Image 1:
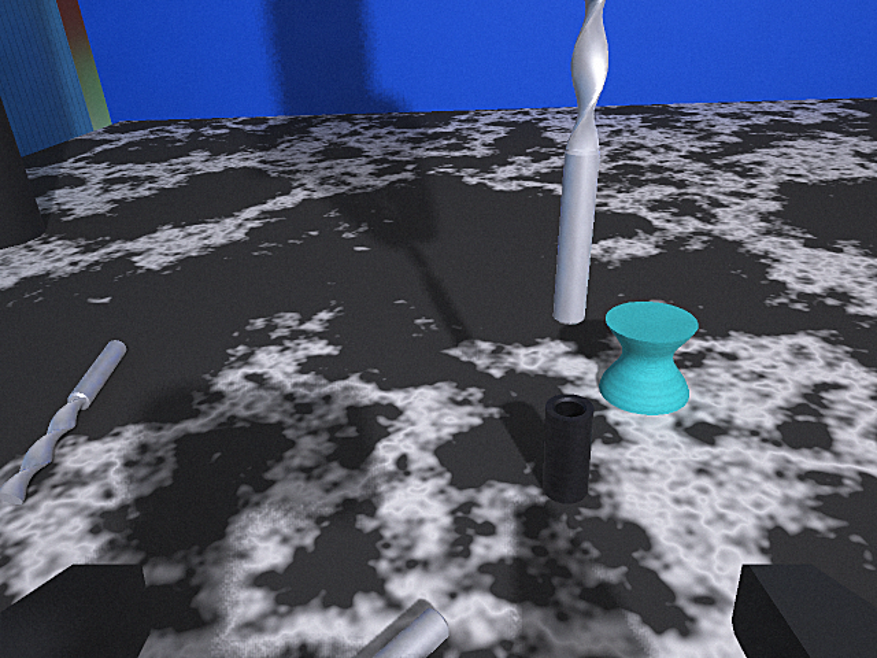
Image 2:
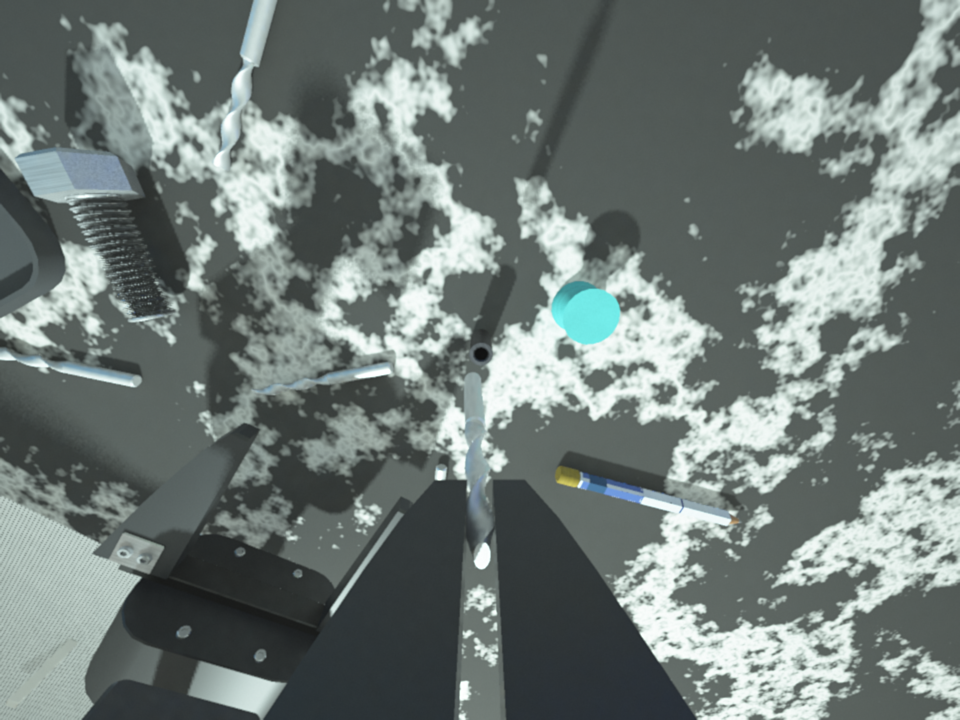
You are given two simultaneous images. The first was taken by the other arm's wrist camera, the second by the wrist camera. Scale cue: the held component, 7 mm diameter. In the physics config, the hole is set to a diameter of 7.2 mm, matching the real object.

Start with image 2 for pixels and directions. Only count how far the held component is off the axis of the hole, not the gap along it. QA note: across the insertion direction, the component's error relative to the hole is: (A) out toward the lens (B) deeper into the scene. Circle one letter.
B
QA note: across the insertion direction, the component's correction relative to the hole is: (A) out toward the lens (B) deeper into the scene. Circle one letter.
A
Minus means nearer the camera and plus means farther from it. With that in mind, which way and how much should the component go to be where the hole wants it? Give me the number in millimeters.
-2 mm
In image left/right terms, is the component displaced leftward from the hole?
Yes
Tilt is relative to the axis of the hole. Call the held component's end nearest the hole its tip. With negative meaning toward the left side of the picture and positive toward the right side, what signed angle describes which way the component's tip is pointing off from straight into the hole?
-2°
